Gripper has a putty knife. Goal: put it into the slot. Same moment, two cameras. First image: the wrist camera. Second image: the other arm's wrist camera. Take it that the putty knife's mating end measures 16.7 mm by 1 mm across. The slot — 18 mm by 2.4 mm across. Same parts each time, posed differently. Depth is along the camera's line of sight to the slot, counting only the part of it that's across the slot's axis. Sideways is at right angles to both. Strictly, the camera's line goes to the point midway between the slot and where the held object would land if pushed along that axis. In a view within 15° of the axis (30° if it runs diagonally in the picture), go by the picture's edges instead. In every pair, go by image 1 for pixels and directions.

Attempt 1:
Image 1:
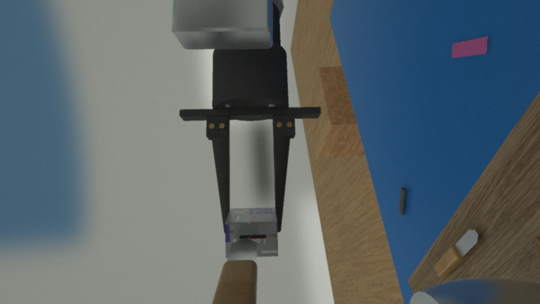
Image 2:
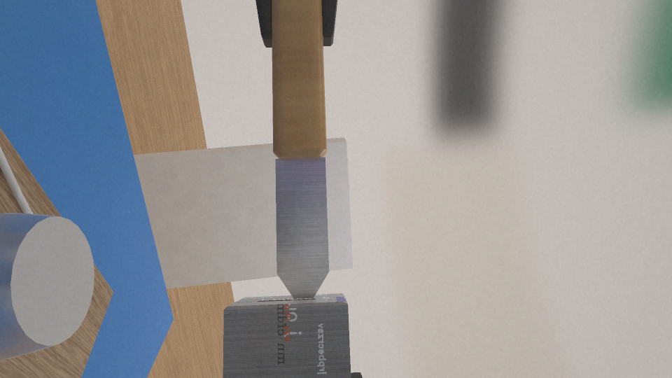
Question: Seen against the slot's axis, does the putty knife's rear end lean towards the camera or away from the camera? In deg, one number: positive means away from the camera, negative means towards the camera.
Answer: 0.0

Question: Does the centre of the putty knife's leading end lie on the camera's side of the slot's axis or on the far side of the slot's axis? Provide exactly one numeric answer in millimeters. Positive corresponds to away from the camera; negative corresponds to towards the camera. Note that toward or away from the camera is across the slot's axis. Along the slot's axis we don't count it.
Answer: 2.5

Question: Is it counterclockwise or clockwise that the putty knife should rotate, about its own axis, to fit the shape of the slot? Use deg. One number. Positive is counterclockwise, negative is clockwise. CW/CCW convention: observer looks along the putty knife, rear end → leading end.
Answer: 0.0

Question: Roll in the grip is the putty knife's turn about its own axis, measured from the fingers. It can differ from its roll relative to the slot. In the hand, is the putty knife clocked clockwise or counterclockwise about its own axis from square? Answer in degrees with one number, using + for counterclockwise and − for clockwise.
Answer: 0.0

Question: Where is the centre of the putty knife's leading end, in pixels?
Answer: (245, 239)

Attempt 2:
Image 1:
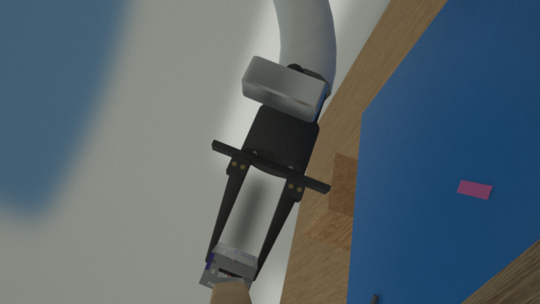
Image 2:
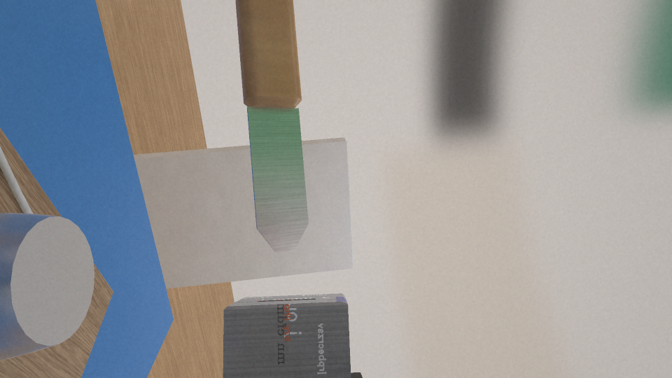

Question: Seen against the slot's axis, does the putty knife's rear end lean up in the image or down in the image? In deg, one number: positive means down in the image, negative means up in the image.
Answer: -5.5

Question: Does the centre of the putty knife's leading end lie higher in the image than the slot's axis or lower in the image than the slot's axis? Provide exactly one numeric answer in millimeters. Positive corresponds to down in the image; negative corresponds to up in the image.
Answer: -1.6

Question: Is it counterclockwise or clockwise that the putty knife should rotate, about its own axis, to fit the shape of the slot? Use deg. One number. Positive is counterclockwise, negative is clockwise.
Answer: -23.0

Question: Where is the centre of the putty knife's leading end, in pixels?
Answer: (229, 277)

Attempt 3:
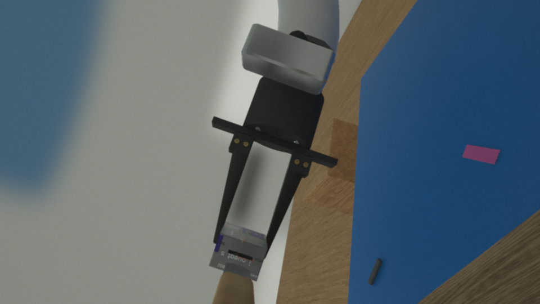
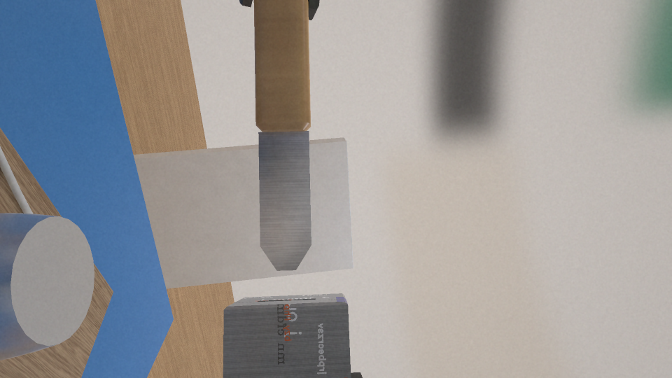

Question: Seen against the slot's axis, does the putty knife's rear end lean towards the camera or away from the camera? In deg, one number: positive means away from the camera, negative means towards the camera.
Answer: -6.5

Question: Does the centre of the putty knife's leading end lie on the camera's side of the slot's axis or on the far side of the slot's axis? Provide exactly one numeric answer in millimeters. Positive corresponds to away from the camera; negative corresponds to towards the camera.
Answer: 3.9

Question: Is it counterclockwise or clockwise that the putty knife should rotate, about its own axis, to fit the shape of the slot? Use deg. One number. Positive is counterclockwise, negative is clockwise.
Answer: 0.6

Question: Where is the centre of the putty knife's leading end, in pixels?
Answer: (238, 265)

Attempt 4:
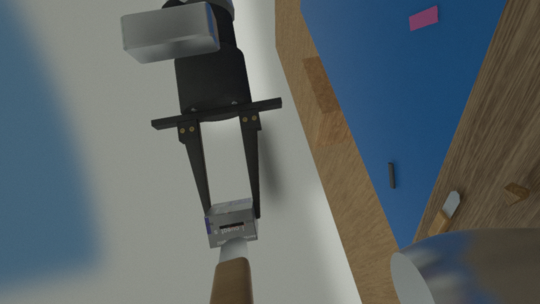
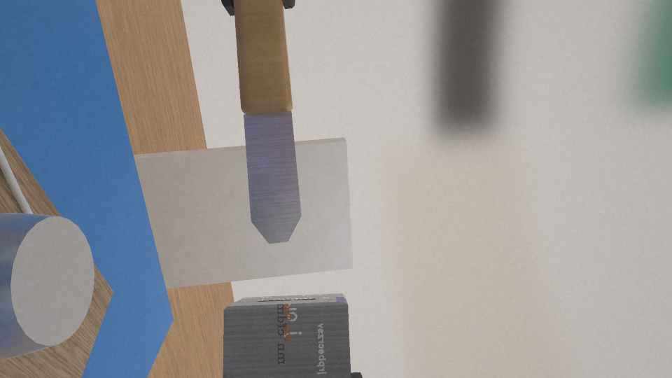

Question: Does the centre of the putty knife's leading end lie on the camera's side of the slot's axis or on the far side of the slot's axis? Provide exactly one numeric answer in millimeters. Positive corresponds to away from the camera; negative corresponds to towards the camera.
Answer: 2.2

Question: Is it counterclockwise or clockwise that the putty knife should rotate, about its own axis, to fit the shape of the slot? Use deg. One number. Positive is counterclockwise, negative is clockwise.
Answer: -3.7

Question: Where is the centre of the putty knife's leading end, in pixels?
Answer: (234, 238)

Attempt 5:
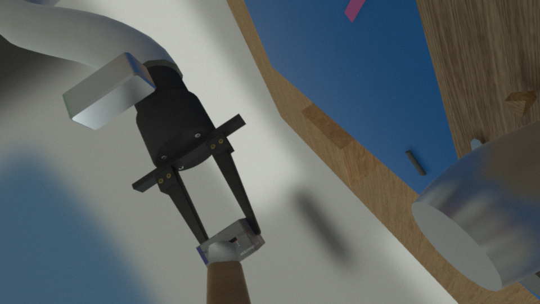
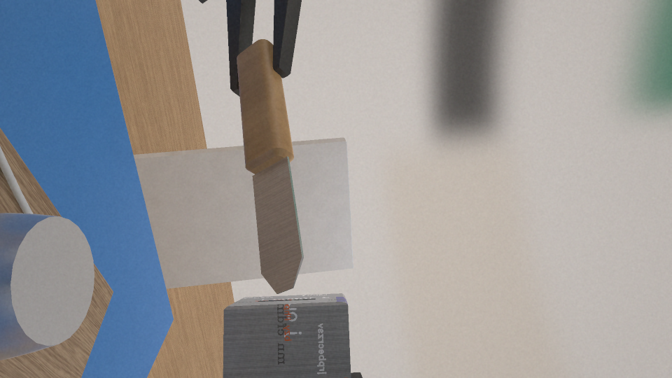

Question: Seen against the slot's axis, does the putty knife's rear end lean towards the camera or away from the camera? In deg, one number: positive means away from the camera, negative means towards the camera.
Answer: -11.2

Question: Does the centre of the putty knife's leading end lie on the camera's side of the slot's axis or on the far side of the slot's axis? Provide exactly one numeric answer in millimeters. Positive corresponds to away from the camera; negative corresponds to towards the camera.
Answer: 0.4

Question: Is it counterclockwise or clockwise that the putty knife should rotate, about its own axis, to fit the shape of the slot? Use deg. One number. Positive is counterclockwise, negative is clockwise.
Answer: 32.2

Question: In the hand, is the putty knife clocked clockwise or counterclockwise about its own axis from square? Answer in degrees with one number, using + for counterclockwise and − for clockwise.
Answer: -1.1

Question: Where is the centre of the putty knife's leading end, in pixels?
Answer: (221, 241)

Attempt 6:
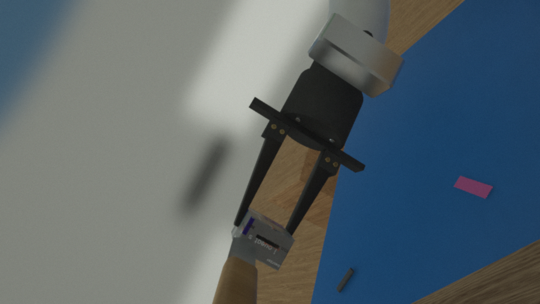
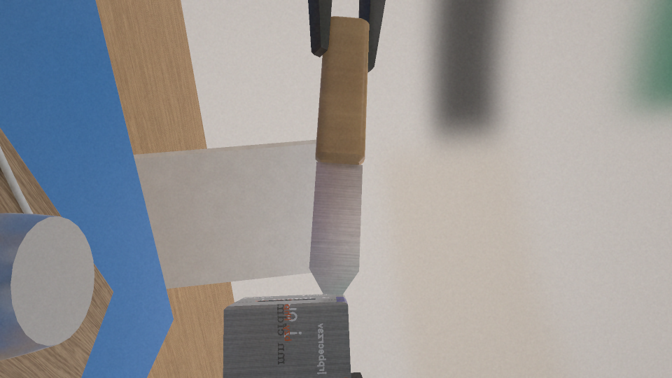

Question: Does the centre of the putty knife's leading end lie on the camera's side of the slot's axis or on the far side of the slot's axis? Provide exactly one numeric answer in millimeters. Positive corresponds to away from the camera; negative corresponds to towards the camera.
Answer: -7.9

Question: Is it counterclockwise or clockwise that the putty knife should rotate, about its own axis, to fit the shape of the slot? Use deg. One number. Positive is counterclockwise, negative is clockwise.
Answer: -2.5

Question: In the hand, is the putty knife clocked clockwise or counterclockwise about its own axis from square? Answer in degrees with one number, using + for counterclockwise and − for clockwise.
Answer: -29.4

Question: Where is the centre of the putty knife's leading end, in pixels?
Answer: (245, 239)
